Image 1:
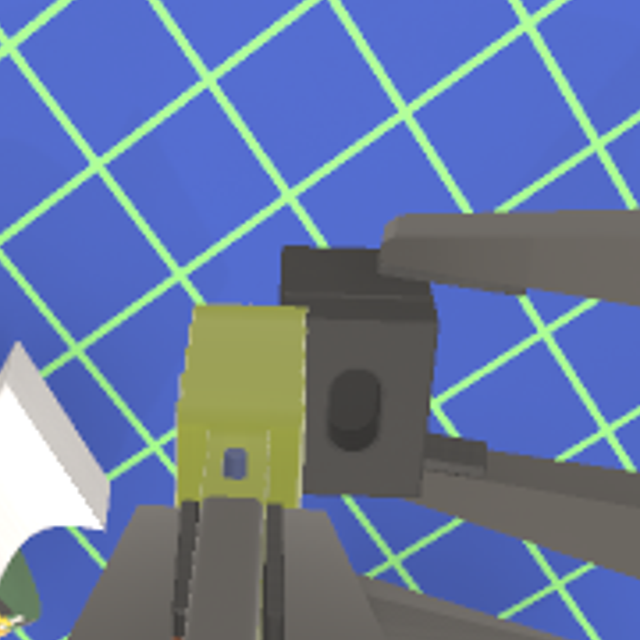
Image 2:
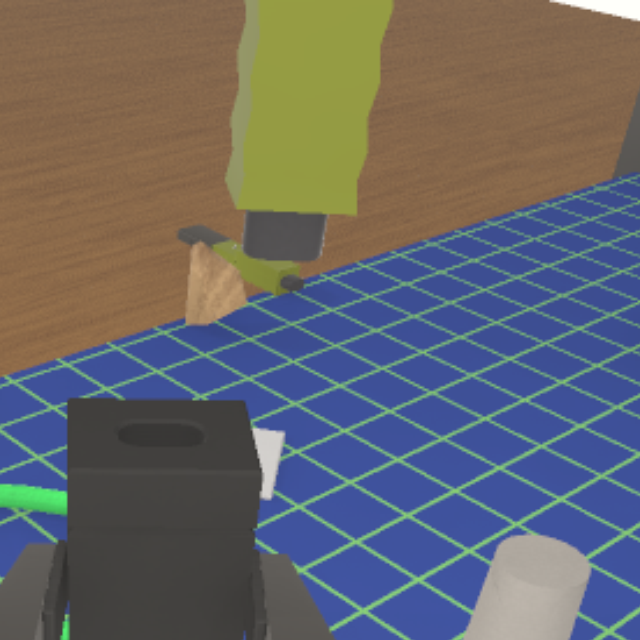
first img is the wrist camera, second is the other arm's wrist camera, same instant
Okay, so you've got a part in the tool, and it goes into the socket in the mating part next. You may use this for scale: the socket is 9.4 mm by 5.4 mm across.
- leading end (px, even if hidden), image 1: (249, 347)
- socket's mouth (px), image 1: (354, 412)
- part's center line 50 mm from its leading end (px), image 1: (228, 601)
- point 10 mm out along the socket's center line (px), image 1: (359, 453)
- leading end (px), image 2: (281, 253)
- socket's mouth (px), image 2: (161, 432)
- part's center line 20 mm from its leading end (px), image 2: (310, 36)
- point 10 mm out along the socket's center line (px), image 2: (166, 342)
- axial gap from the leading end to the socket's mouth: 14.8 mm
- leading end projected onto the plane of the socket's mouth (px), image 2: (265, 384)
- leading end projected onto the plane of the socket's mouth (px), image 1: (250, 292)
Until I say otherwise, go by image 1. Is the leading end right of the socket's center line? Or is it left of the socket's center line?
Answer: left
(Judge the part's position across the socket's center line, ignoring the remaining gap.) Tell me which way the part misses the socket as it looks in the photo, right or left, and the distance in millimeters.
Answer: Left, 10.1 millimeters
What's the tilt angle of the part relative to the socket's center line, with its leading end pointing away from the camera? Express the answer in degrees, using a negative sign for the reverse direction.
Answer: 1
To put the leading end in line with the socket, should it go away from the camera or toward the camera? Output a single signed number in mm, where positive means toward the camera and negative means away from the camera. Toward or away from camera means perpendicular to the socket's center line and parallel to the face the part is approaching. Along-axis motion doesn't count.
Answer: -14.0
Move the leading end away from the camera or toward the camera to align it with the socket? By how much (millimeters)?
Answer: away, 14.0 mm
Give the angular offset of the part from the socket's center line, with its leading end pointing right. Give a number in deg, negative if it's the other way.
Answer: 1
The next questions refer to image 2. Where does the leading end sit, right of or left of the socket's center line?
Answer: right
